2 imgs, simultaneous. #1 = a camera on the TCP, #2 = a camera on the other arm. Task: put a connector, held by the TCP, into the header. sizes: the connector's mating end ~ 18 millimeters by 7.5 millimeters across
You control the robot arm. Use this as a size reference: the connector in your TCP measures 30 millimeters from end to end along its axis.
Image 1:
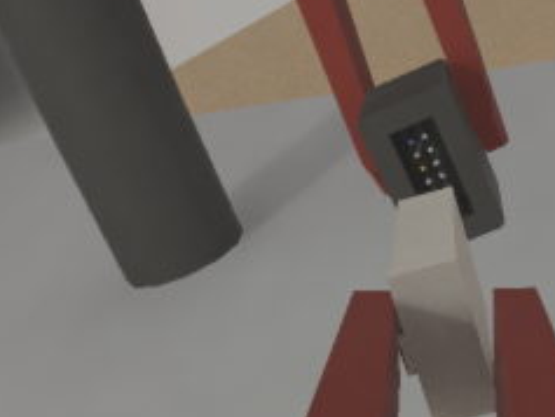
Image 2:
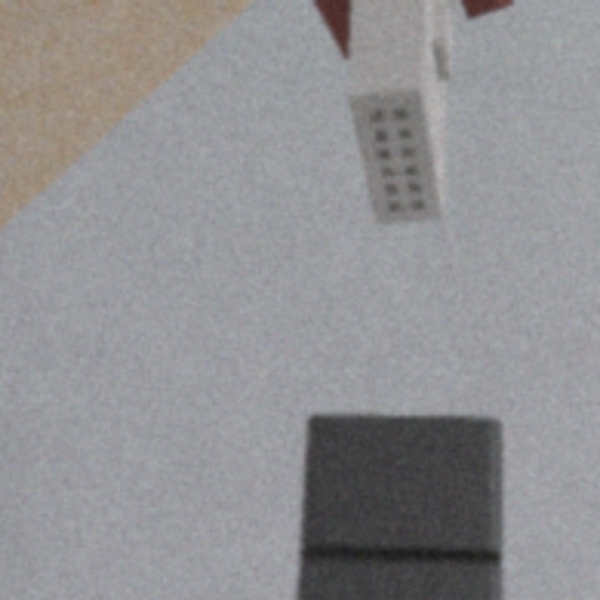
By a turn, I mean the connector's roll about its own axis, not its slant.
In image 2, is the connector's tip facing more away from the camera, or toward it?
toward
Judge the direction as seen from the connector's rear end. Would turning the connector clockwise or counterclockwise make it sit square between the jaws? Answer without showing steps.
clockwise
